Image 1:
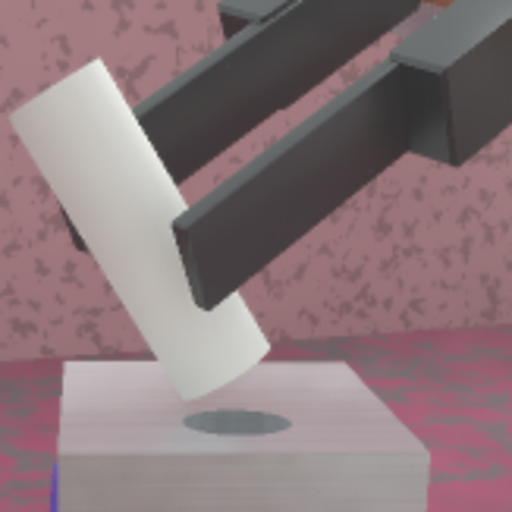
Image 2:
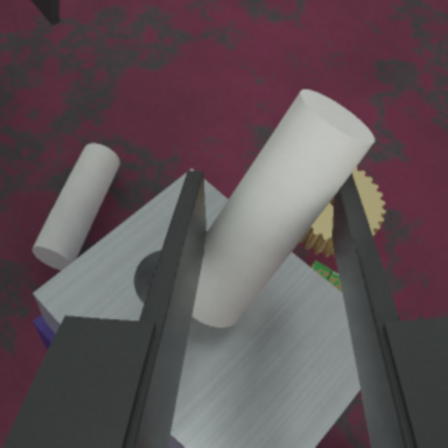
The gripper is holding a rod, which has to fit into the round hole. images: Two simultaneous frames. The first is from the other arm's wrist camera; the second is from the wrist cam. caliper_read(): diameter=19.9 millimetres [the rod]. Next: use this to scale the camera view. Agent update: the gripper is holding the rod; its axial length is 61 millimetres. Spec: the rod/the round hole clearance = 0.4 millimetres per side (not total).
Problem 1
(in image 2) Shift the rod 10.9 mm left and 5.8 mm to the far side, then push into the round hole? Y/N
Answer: No. Swing the rod's tail end 17.9° left and 26.9° to the near side, pivoting on its leading end. Then make that move, and push it straight in.

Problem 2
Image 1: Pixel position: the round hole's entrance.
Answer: [236, 422]

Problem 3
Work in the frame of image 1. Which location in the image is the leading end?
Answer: [225, 372]

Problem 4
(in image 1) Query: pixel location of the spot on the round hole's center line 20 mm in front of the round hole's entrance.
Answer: [239, 315]

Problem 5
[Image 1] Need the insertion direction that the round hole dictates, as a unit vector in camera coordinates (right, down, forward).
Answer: [-0.02, 0.95, 0.31]

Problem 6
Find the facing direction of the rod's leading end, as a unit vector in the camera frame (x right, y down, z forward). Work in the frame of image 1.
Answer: [0.51, 0.81, 0.29]

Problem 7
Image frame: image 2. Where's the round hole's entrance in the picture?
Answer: [170, 281]

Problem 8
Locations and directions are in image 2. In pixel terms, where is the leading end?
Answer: [207, 298]

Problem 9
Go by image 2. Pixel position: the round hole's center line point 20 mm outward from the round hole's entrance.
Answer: [174, 250]

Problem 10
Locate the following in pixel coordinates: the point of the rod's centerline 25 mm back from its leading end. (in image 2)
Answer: [255, 233]

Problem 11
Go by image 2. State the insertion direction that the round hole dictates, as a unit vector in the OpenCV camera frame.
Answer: [-0.21, 0.65, 0.73]

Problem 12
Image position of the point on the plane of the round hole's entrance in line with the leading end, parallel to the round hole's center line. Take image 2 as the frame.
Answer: [204, 307]

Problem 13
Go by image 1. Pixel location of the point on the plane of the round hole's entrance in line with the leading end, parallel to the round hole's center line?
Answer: [224, 408]

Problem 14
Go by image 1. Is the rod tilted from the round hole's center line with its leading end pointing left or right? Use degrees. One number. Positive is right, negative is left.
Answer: 31.9
